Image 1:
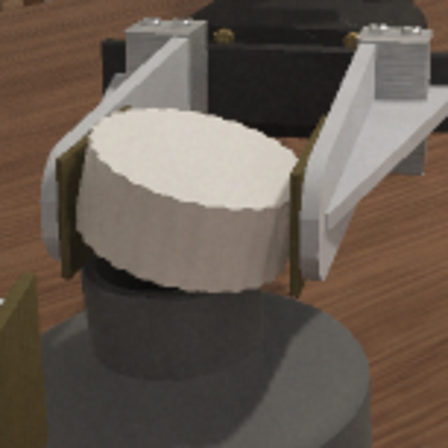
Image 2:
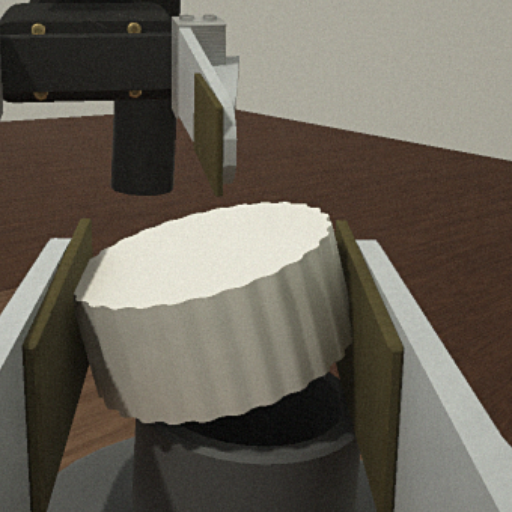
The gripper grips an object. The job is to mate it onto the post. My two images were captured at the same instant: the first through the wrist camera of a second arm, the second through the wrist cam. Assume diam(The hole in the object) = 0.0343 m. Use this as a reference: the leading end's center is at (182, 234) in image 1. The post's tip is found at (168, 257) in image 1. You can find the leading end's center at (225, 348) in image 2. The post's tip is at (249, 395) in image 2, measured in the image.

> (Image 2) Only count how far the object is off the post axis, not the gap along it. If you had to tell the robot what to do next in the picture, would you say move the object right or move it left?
I'd say move it right.

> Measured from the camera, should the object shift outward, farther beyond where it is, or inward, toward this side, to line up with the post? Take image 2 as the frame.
Inward

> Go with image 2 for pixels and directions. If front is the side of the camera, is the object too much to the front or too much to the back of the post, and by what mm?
Too much to the back, 2 mm.

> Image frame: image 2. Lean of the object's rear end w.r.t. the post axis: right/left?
Left

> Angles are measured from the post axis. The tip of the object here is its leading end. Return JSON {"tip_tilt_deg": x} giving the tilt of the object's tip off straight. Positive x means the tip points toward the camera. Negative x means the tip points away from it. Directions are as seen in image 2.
{"tip_tilt_deg": -2}

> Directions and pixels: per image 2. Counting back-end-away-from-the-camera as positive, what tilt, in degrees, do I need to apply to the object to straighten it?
2 degrees
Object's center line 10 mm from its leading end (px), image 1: (193, 184)
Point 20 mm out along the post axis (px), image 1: (156, 154)
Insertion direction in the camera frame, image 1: [0.06, 0.94, 0.33]
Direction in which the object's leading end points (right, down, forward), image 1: [-0.24, 0.91, 0.35]
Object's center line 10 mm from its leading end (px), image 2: (208, 284)
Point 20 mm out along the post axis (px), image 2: (258, 261)
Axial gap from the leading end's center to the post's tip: 6 mm
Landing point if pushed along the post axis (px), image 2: (222, 385)
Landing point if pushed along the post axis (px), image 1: (185, 263)
